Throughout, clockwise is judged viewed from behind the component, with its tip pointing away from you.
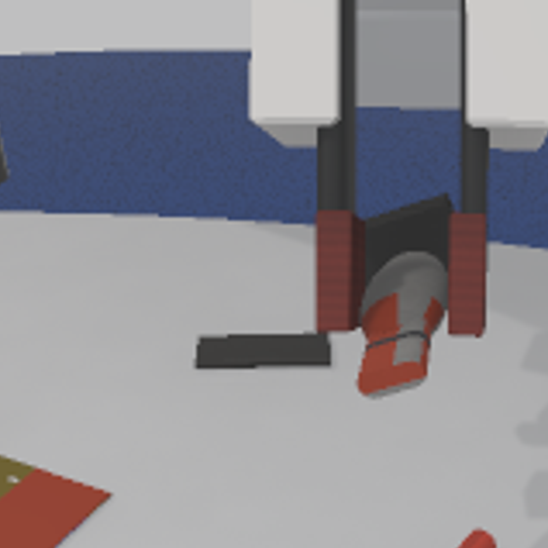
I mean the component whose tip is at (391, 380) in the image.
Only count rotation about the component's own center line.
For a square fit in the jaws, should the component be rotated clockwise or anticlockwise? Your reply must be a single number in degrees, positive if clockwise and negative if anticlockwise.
-20
